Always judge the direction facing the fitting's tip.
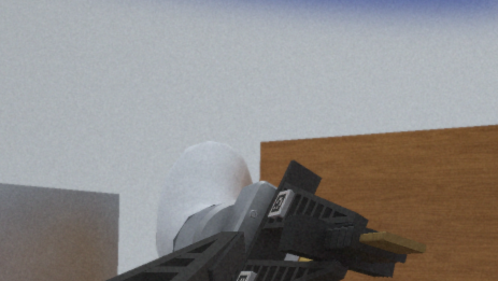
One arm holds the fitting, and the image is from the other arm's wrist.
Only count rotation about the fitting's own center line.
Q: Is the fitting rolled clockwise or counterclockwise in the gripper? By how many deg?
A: 13° counterclockwise
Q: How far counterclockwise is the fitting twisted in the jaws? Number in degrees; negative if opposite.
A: 13
